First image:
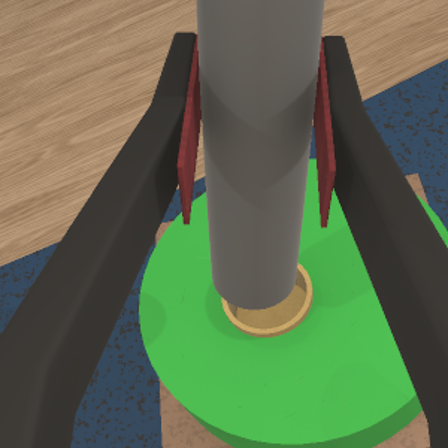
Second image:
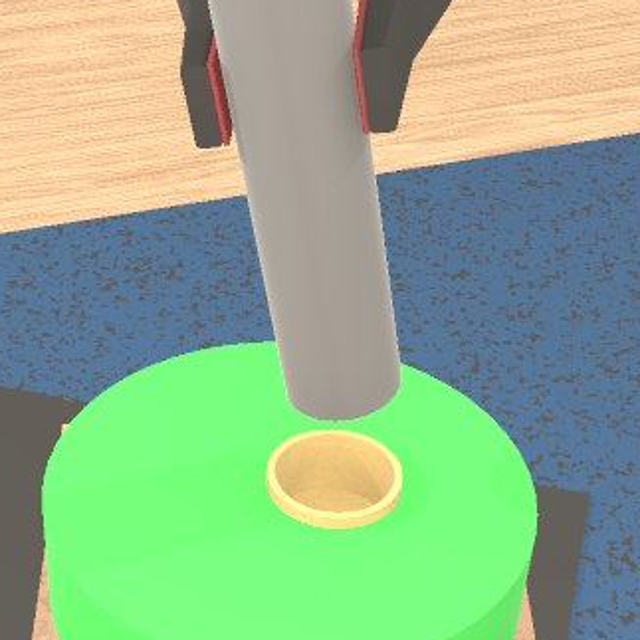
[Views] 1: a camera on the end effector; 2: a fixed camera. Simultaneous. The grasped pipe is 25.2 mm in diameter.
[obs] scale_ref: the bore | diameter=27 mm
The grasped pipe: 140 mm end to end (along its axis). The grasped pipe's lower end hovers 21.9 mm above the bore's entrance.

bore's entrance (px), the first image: (266, 292)
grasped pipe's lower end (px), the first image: (254, 274)
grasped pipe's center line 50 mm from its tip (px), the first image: (256, 162)
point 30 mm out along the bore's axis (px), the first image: (249, 247)
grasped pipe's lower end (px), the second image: (343, 382)
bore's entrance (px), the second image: (334, 472)
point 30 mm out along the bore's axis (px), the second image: (343, 364)
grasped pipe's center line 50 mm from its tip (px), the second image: (311, 188)
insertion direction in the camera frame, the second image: [-0.01, 0.74, 0.67]
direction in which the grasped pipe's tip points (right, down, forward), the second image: [0.19, 0.70, 0.69]
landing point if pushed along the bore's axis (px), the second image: (336, 459)
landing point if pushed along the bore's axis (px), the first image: (266, 304)
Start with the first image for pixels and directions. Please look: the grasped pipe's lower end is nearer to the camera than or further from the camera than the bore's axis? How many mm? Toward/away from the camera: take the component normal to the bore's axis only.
nearer, 4.4 mm
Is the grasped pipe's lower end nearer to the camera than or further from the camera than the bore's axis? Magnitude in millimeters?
nearer, 4.4 mm
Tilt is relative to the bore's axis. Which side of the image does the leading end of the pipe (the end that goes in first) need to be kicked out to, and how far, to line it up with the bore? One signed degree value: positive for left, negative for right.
-11°
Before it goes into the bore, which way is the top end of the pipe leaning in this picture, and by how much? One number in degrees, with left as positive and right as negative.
-11°
